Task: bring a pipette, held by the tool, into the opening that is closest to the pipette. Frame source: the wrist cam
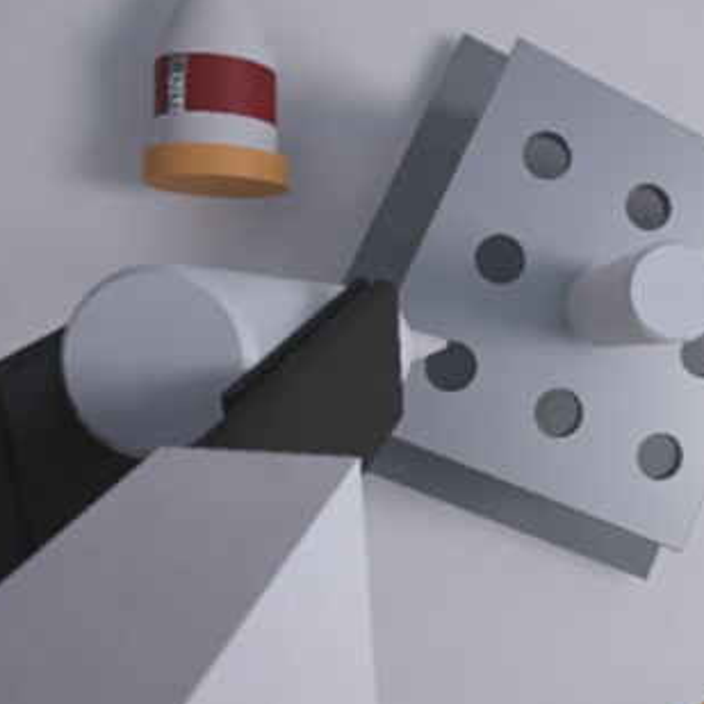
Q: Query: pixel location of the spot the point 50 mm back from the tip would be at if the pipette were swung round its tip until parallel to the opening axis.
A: (462, 337)
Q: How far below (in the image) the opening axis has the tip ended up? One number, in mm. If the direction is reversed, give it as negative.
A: -5
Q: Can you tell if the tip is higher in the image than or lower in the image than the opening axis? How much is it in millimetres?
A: higher, 5 mm
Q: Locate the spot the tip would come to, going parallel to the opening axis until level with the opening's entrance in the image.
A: (439, 344)
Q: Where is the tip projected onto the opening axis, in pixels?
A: (454, 366)
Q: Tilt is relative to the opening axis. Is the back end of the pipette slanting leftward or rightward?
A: It slants leftward.
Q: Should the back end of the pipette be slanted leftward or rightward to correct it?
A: It should be slanted rightward.
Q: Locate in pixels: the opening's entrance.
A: (451, 366)
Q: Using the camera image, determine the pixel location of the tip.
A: (442, 343)
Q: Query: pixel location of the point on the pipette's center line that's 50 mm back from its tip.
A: (362, 348)
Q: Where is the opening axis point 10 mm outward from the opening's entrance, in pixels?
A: (454, 366)
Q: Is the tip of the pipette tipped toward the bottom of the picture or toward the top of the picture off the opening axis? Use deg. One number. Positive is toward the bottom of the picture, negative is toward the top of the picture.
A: -2.0
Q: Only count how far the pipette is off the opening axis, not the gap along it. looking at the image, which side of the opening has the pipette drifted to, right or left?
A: left
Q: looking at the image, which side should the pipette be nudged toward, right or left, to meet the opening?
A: right
